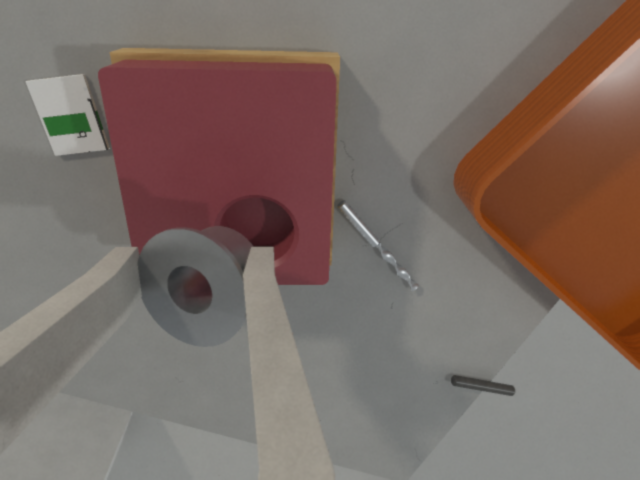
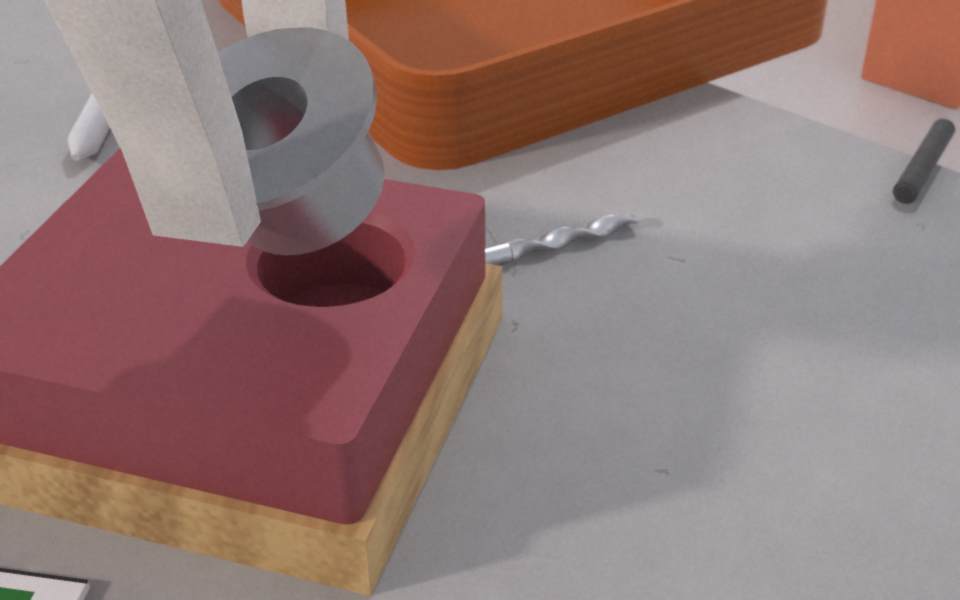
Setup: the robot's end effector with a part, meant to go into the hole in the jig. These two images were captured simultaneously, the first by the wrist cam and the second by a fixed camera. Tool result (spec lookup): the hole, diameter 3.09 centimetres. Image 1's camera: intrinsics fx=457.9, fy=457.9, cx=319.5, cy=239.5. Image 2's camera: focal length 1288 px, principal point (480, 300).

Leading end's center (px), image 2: (308, 189)
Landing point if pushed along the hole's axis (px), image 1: (232, 237)
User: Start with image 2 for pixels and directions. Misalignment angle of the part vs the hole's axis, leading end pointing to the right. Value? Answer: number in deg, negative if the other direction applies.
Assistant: 17
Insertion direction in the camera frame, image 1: [-0.03, -0.48, 0.88]
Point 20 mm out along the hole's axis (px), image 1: (251, 259)
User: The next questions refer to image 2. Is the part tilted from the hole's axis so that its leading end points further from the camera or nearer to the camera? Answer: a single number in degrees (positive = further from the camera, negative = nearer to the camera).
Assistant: 15
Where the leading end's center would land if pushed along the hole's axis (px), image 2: (318, 283)
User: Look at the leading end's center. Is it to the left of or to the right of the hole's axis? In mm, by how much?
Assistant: Left, 3.1 mm
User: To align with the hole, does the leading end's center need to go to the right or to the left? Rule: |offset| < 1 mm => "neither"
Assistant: Right
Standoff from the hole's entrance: 22.5 mm
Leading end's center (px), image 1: (224, 266)
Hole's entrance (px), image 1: (256, 234)
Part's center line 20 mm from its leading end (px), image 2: (267, 120)
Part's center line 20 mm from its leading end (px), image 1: (193, 287)
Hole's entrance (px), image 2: (330, 254)
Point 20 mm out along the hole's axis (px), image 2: (322, 172)
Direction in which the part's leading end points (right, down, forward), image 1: [0.32, -0.30, 0.90]
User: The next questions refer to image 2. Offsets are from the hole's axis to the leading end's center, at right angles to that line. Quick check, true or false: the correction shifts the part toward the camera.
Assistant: False
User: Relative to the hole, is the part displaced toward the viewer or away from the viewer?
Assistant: Toward the viewer
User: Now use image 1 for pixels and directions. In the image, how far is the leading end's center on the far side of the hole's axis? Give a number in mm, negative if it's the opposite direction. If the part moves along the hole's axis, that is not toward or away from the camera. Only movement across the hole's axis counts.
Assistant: 3.9
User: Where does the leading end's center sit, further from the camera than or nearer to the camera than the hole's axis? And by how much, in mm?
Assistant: Further, 3.9 mm
